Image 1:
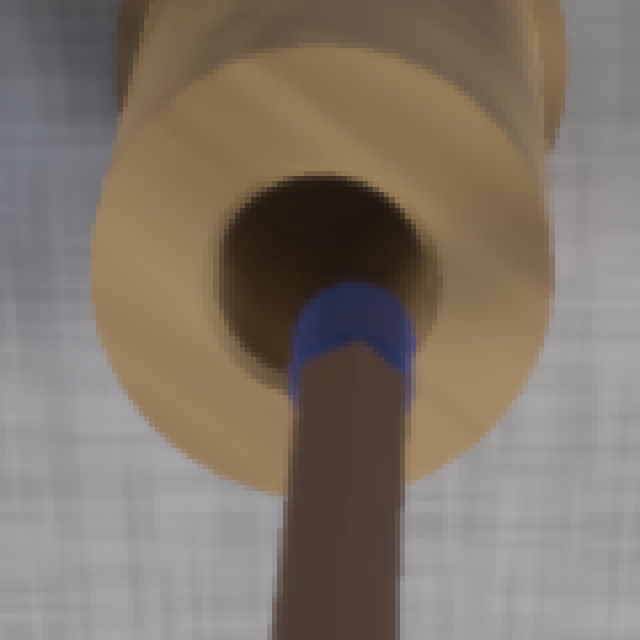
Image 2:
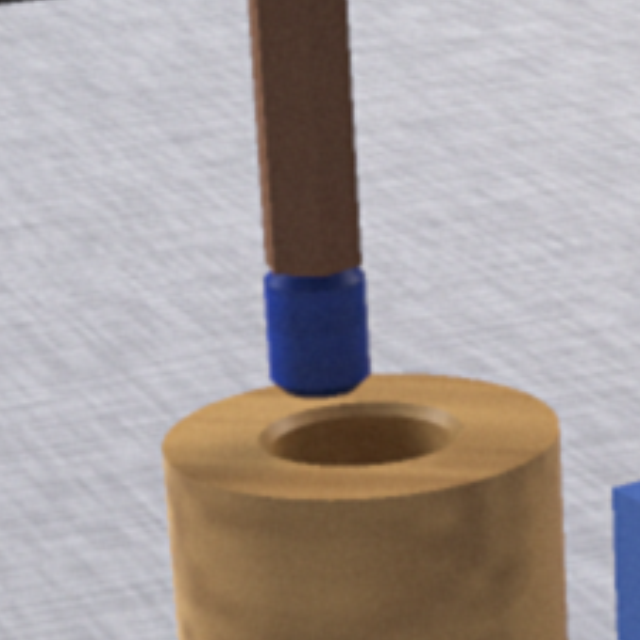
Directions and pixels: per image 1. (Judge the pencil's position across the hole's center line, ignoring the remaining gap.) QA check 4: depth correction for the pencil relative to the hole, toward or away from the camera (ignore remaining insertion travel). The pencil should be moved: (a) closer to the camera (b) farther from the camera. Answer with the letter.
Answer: a
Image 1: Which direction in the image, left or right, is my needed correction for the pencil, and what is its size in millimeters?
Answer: Left, 2 mm
